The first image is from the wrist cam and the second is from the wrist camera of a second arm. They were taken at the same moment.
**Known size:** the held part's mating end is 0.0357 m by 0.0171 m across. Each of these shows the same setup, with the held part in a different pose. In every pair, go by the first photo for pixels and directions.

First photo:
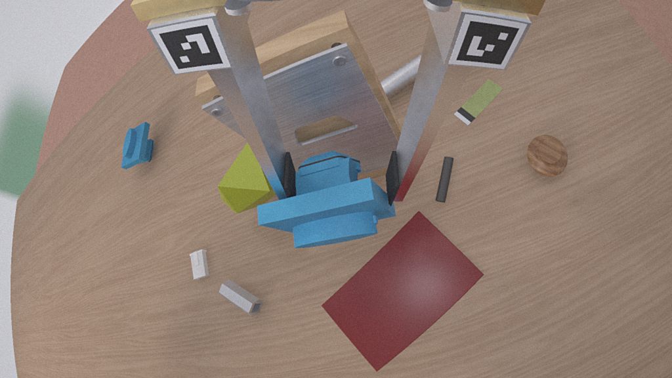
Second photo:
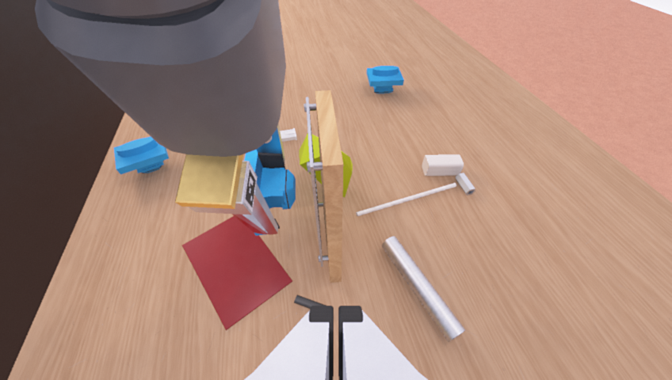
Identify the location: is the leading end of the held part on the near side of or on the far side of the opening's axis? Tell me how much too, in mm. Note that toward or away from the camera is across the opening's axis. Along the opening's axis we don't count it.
far side, 3 mm
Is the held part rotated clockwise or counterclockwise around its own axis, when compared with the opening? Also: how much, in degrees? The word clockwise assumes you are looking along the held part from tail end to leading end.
0 degrees
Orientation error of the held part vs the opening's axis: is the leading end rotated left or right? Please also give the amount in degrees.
0 degrees
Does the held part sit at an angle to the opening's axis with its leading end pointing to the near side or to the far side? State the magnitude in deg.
near side, 3 degrees
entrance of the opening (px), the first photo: (321, 130)
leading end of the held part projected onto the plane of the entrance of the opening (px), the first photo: (320, 133)
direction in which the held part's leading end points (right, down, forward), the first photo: [-0.13, -0.95, 0.30]
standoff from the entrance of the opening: 16 mm

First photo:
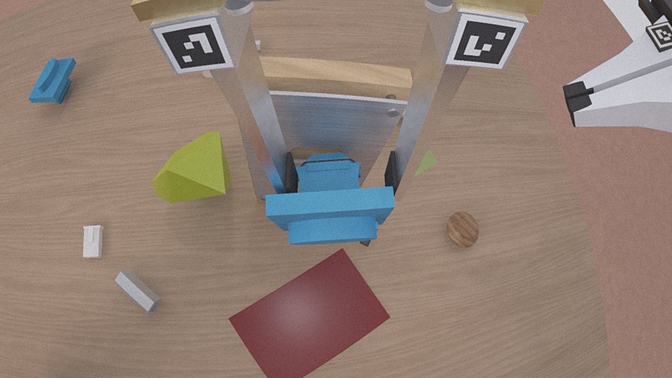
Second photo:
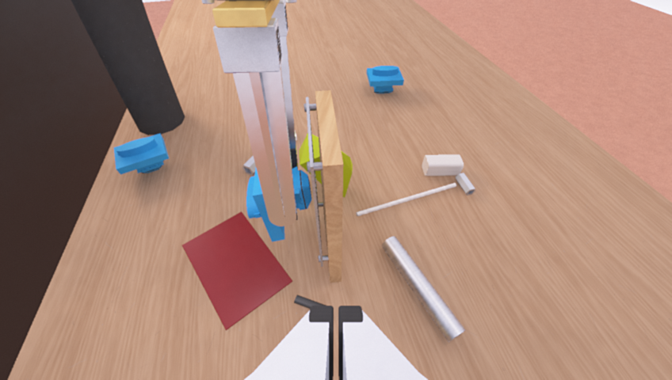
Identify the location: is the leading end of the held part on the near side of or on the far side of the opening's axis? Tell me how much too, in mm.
near side, 5 mm
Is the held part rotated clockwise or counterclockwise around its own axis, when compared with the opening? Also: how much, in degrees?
counterclockwise, 9 degrees
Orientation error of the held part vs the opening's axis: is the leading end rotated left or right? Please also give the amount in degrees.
left, 3 degrees
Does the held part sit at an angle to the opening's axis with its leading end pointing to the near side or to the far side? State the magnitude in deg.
near side, 5 degrees
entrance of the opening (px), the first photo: (315, 156)
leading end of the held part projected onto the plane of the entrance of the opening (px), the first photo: (327, 152)
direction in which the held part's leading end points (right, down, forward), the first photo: [-0.06, -0.96, 0.28]
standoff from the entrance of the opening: 3 mm

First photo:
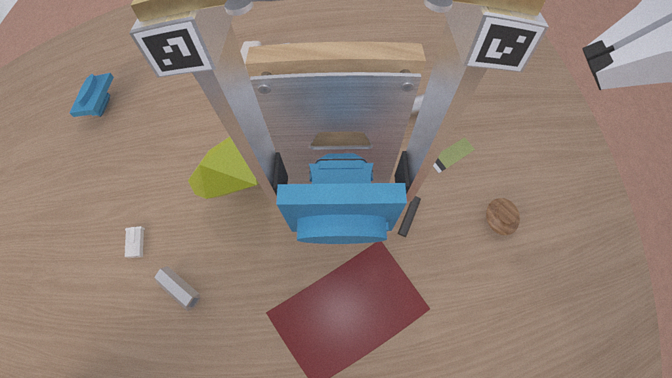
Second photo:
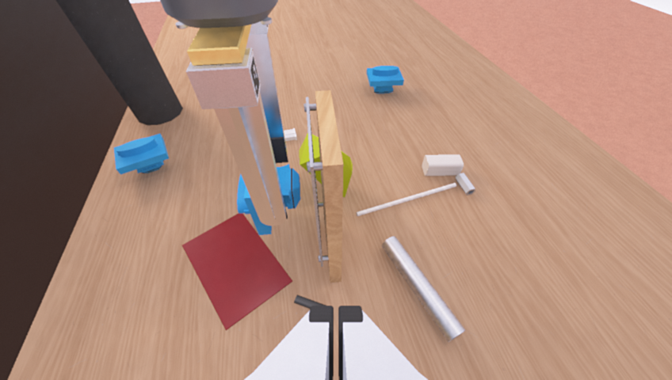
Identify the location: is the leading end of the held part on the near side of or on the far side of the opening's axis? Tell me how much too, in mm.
0 mm
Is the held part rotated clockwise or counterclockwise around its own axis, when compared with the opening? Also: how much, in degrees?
0 degrees
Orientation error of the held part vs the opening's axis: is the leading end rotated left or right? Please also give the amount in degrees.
0 degrees
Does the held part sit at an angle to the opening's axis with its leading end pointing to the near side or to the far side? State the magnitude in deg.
0 degrees
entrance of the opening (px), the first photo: (340, 140)
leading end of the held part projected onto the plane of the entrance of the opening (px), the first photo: (340, 140)
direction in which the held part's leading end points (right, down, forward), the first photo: [0.00, -0.92, 0.39]
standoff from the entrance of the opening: 11 mm
